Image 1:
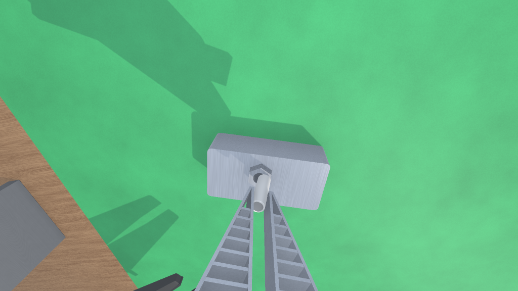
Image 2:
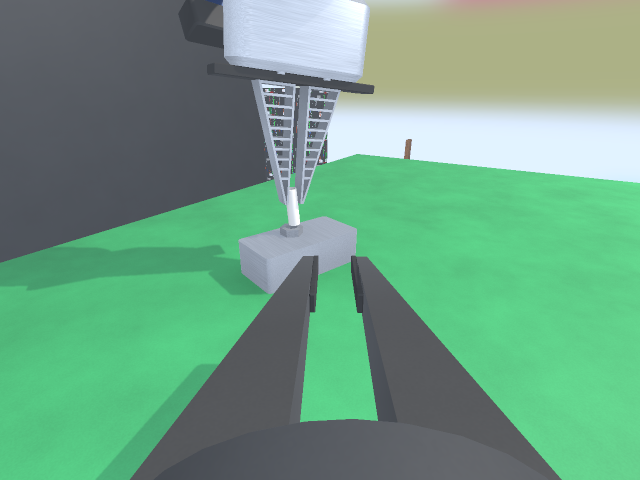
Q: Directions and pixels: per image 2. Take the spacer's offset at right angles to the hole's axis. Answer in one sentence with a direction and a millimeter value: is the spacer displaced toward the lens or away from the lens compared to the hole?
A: It is displaced 2.4 mm away from the lens.
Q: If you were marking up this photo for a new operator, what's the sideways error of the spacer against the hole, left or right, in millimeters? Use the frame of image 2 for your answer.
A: Right, 2.4 mm
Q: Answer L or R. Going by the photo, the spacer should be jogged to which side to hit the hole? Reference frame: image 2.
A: L
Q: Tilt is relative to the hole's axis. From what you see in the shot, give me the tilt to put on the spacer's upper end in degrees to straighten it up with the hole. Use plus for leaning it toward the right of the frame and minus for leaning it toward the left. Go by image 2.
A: 5°
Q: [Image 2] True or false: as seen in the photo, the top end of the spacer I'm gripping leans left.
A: True
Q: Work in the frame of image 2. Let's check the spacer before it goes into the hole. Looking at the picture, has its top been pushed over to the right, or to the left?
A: Left
